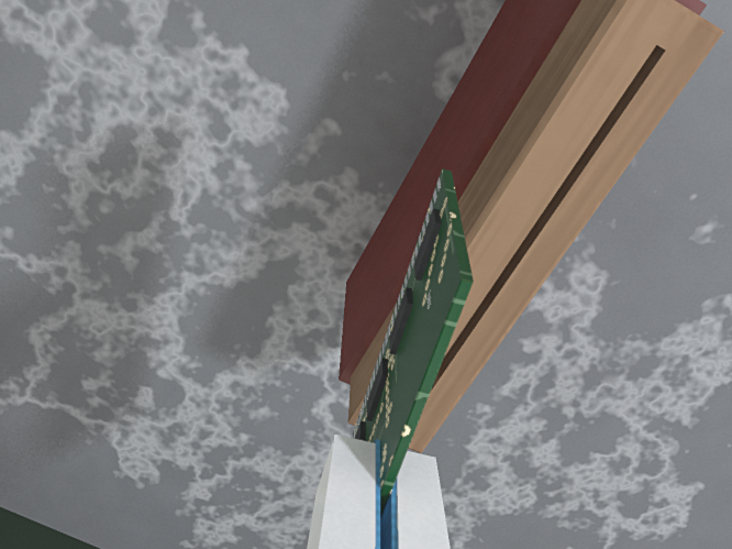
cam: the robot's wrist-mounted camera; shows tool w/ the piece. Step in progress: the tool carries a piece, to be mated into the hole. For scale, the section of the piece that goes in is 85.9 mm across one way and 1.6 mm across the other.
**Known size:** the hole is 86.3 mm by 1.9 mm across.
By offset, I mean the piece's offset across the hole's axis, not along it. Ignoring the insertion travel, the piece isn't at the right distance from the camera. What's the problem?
It's too far from the camera.

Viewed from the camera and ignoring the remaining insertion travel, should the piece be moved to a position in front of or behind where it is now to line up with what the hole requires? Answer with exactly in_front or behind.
in_front

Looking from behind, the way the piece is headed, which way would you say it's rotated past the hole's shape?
Counterclockwise.

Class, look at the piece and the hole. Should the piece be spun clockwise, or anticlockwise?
clockwise

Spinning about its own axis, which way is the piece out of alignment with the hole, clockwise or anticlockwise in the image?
It's out anticlockwise.

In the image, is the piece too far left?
Yes

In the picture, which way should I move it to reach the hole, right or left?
right

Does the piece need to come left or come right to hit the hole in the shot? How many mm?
Right, 31.0 mm
